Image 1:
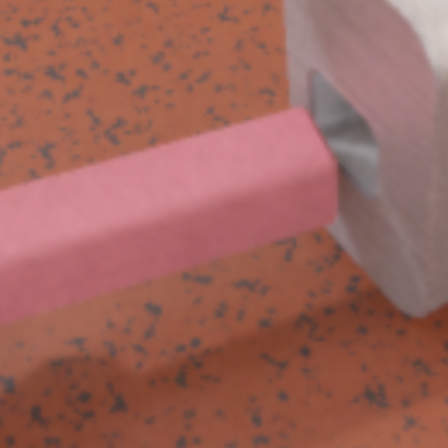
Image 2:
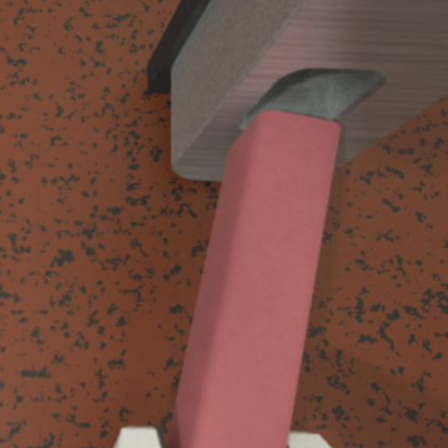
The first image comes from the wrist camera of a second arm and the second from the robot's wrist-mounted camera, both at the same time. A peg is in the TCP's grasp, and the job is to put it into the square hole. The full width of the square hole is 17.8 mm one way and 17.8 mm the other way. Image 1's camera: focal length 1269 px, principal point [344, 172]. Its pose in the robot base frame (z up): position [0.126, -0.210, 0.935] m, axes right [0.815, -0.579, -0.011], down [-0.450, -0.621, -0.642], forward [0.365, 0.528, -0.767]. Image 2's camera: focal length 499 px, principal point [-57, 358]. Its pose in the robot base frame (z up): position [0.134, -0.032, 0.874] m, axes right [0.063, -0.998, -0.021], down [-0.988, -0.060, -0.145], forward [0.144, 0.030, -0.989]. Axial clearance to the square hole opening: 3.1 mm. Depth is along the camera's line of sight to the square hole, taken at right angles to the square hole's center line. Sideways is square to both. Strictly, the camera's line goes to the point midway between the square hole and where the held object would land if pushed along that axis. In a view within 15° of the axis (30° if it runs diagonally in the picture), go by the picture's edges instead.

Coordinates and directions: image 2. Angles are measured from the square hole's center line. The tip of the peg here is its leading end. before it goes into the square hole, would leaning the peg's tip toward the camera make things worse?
no
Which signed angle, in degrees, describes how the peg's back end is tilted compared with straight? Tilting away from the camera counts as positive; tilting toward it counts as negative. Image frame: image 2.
-9°
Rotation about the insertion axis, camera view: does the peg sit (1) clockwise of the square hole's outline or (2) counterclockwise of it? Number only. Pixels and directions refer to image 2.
2
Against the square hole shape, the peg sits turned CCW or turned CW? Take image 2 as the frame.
CCW
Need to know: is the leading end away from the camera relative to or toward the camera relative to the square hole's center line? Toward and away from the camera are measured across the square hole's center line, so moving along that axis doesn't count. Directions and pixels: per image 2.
away
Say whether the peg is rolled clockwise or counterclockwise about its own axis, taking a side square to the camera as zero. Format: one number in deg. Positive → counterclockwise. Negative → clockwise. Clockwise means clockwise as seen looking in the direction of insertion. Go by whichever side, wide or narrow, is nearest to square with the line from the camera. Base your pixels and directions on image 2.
-24
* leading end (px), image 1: [322, 163]
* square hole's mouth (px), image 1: [342, 135]
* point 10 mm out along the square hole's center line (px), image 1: [290, 162]
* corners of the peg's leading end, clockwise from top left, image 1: [307, 107], [338, 161], [338, 218], [308, 164]
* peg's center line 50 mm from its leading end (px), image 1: [21, 252]
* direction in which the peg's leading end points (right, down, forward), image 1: [0.92, -0.27, 0.27]
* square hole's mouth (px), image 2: [306, 104]
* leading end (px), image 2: [281, 136]
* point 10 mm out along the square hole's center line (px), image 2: [308, 151]
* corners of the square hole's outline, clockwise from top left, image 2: [291, 70], [392, 74], [320, 133], [235, 129]
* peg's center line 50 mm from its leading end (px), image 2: [238, 363]
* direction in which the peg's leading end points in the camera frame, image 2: [0.28, -0.94, 0.17]
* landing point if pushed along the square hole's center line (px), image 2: [280, 122]
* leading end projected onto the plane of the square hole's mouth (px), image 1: [338, 155]
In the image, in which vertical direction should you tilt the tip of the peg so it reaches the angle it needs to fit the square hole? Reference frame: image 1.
Up
